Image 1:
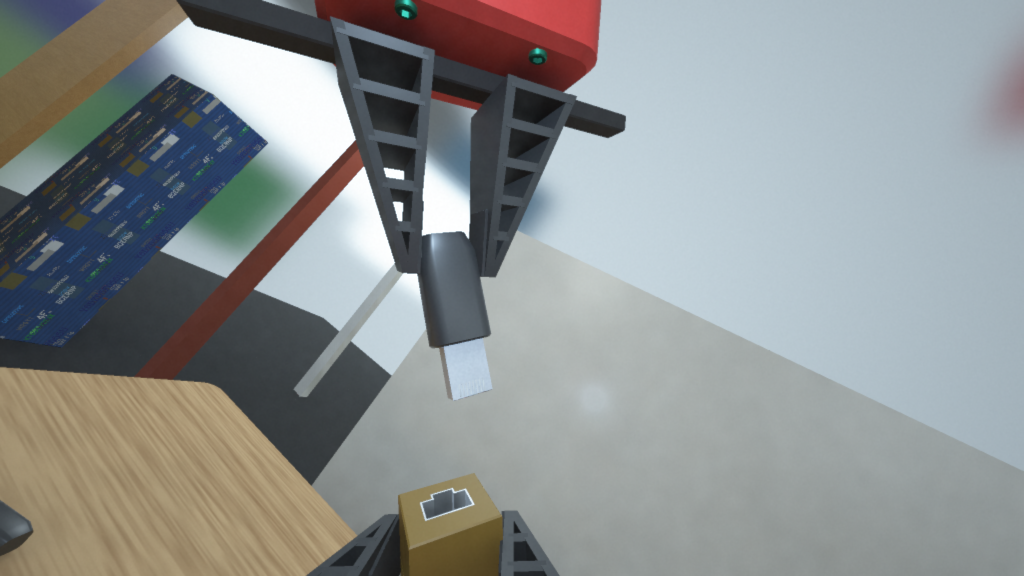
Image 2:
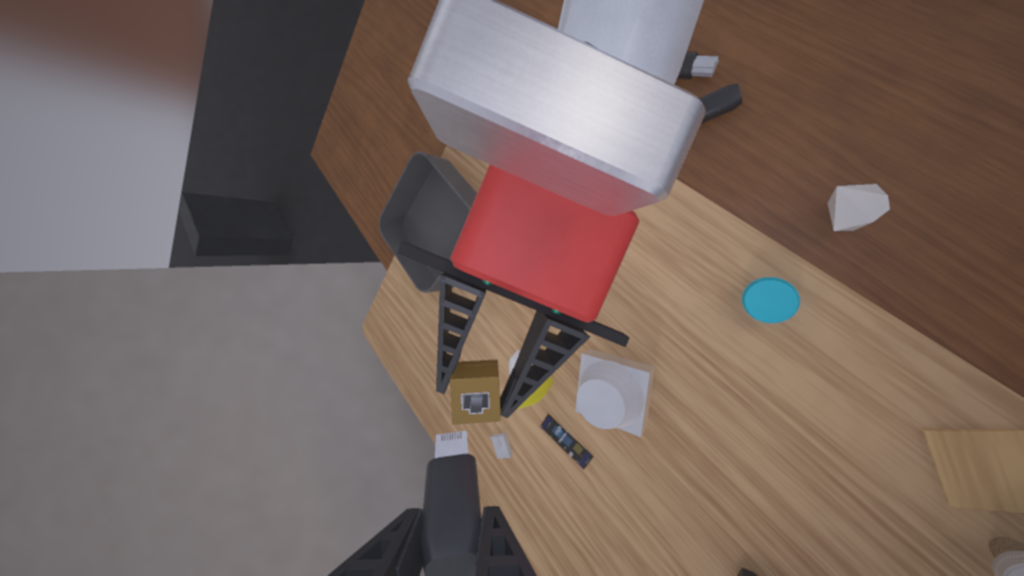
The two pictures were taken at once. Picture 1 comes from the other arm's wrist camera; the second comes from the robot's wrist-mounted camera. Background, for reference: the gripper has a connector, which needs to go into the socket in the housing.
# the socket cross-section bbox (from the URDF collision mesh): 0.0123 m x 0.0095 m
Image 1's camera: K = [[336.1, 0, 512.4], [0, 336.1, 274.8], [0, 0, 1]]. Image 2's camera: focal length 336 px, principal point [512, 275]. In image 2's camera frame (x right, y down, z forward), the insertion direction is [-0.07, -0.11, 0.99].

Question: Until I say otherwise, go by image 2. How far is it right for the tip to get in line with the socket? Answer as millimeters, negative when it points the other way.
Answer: 7.8
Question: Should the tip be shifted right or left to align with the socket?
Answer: Right
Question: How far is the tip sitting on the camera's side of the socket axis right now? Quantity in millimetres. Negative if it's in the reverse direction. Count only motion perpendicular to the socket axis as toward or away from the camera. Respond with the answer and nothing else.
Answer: -2.3
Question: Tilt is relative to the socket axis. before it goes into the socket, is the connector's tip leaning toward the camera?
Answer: yes
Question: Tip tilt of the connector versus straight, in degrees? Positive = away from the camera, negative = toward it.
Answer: -8°
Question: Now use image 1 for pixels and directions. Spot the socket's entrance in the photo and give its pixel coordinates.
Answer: [446, 503]
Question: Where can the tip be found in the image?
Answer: [470, 394]
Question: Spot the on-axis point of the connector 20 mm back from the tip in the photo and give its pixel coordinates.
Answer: [457, 325]
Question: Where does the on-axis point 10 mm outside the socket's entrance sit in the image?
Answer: [445, 466]
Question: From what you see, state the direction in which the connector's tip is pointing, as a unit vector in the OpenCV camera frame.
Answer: [0.20, 0.97, -0.13]
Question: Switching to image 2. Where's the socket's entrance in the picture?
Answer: [475, 401]
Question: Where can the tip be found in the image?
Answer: [452, 439]
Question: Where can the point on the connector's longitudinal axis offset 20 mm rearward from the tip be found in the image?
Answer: [452, 482]
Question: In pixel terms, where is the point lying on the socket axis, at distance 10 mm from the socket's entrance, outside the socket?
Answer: [474, 412]
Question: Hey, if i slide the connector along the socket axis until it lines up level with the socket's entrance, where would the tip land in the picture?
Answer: [458, 404]
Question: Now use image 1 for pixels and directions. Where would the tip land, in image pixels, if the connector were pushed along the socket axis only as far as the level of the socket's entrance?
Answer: [474, 493]
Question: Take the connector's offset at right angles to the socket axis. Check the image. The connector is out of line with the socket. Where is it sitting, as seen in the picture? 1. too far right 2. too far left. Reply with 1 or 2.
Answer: 1
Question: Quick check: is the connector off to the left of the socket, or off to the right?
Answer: It's off to the right.
